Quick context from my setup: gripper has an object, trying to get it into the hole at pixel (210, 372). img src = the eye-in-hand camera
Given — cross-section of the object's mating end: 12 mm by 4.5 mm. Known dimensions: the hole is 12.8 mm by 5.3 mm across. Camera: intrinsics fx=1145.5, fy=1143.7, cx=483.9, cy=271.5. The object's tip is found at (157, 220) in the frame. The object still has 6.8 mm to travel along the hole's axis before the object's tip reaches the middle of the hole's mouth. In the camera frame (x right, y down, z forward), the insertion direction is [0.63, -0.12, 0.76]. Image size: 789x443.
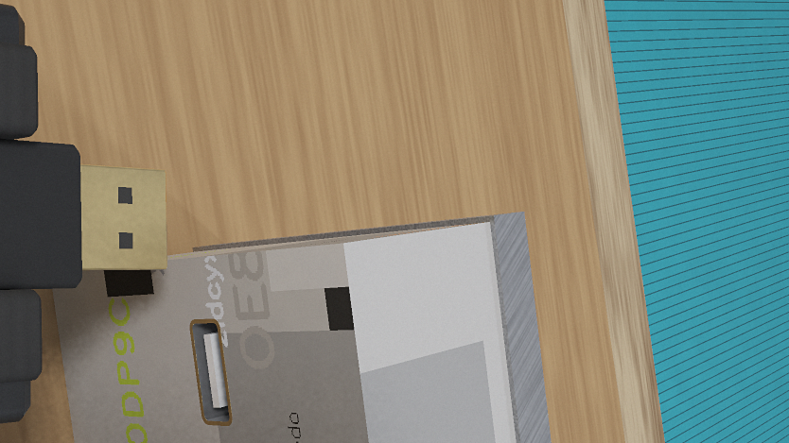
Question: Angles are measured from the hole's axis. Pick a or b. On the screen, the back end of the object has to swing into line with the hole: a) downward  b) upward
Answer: a
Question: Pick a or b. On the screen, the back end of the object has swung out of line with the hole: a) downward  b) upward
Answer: b
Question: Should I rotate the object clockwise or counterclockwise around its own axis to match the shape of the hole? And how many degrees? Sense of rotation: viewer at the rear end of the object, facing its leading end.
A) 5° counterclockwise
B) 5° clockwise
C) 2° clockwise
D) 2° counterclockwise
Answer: D
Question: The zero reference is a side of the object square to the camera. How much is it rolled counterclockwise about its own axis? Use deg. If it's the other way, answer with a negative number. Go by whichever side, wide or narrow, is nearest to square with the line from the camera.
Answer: 3
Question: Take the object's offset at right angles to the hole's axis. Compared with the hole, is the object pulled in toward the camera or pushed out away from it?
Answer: Pulled in
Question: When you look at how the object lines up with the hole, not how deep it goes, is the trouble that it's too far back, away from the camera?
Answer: No
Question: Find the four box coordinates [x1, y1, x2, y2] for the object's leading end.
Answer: [145, 169, 168, 269]
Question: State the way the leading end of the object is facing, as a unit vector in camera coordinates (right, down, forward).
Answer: [0.65, -0.01, 0.76]
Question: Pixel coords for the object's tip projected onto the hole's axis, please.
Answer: (166, 382)
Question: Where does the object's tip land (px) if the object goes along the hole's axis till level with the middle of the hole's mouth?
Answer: (203, 215)
